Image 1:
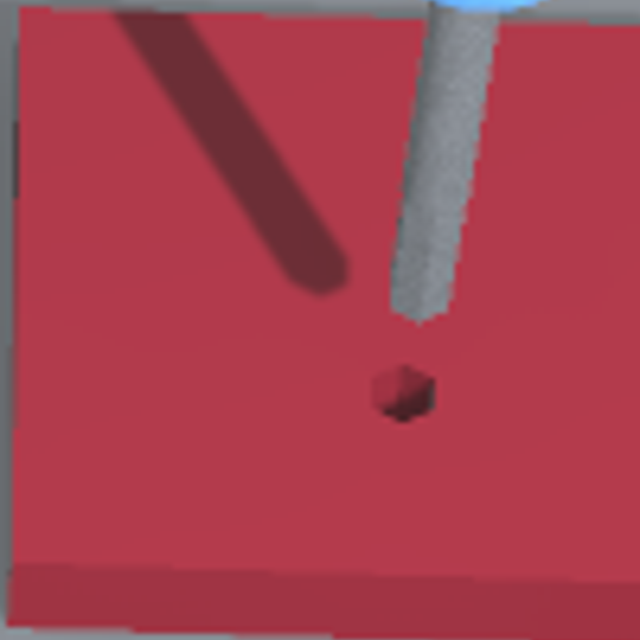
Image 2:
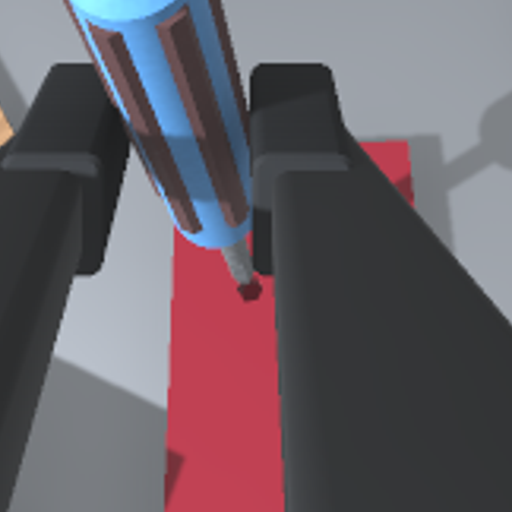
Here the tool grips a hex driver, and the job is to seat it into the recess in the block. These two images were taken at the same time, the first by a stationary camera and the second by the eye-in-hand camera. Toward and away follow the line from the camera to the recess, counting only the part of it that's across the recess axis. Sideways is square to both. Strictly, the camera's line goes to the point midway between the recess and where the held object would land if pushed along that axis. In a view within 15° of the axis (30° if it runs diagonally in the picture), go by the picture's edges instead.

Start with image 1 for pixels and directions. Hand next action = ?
It's lined up and straight, so slide it straight in.

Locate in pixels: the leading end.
[417, 297]

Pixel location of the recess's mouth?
[402, 393]

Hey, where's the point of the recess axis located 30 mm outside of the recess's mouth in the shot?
[452, 64]

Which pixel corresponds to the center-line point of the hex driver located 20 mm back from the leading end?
[453, 74]

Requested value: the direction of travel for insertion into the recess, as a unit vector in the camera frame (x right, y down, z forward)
[0.01, 0.52, 0.86]

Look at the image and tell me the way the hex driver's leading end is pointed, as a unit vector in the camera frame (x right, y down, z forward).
[0.00, 0.52, 0.85]

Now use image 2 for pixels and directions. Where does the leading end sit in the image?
[243, 271]

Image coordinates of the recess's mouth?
[250, 288]

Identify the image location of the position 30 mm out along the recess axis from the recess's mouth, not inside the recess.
[228, 226]

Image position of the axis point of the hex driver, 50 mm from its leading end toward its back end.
[198, 148]

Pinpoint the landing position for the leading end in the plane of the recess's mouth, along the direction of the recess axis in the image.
[249, 288]

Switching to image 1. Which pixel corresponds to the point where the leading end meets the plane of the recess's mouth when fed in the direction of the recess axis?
[403, 395]
